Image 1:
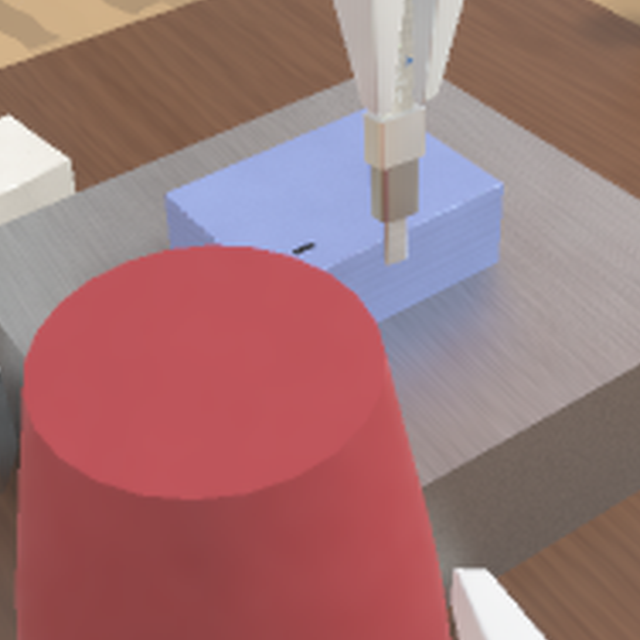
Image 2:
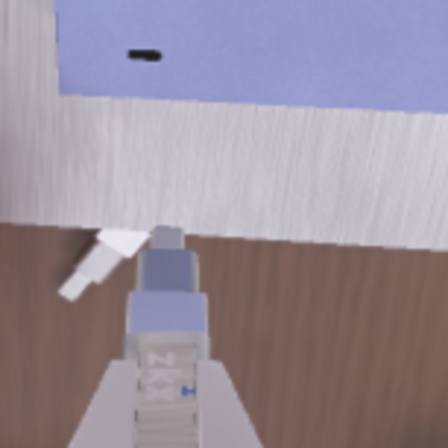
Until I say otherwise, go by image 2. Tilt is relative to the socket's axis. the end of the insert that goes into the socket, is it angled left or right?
left

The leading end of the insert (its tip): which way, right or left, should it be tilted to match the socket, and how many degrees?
Right, 4°

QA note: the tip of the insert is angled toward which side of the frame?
Left

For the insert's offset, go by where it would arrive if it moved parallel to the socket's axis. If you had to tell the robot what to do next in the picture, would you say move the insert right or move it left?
I'd say move it left.

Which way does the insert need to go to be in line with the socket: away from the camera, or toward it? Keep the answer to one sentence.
It needs to go toward the camera.

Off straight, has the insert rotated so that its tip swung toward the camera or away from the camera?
Away from the camera

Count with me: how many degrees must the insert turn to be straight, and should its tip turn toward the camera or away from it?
9 degrees, toward the camera.

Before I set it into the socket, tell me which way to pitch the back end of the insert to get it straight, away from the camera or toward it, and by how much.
Away from the camera by 9°
